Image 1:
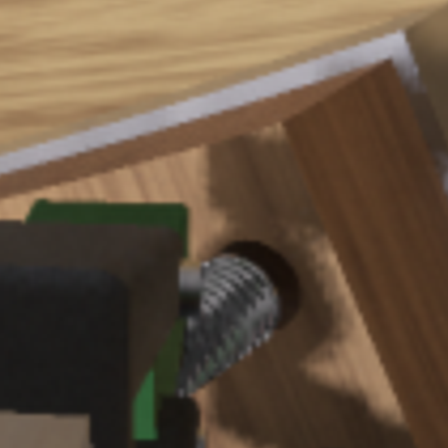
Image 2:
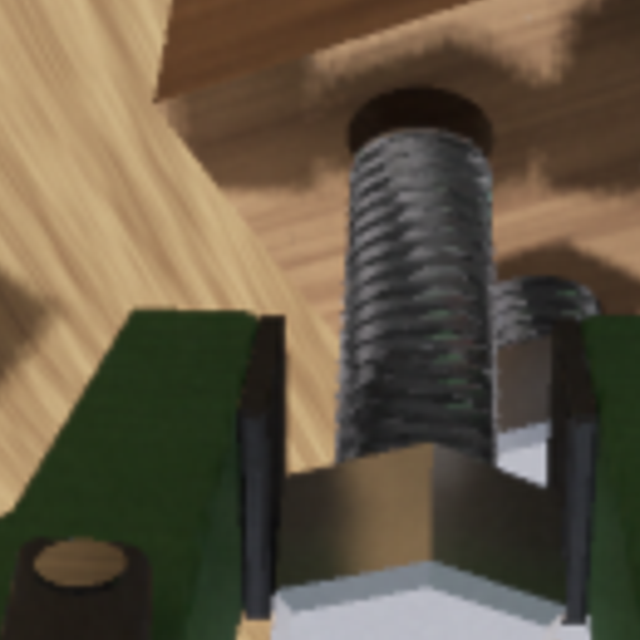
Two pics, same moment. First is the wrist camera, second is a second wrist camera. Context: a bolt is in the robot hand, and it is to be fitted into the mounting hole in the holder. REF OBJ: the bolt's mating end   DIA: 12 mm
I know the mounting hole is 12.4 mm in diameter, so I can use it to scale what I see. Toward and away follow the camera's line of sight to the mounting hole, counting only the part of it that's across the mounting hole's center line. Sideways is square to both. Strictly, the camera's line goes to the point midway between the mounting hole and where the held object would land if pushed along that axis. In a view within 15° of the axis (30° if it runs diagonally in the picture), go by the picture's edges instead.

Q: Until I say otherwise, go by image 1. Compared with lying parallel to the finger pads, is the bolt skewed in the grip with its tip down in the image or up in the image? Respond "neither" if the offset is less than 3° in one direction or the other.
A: neither
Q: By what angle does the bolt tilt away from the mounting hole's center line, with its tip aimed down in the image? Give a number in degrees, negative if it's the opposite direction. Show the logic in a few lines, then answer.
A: Tip at [238, 298]
10 mm back along its center line: [193, 330]
If it were straight, that would be at [193, 330]
The difference has a component of 0.1 px up in the image
At about 8.66 px/mm, that's 0.1 / 8.66 = 0.0 mm
Its tail end leans asin(0.0 / 10) = 0° that way
Answer: 0
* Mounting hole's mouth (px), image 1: [256, 285]
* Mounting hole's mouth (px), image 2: [420, 138]
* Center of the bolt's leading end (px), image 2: [421, 173]
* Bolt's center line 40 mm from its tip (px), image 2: [414, 606]
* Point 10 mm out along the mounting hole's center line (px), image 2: [419, 229]
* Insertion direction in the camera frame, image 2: [0.02, -0.62, 0.79]
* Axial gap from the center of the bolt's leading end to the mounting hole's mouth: 3.8 mm
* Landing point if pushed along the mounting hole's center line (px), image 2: [421, 139]
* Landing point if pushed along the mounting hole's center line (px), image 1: [255, 286]
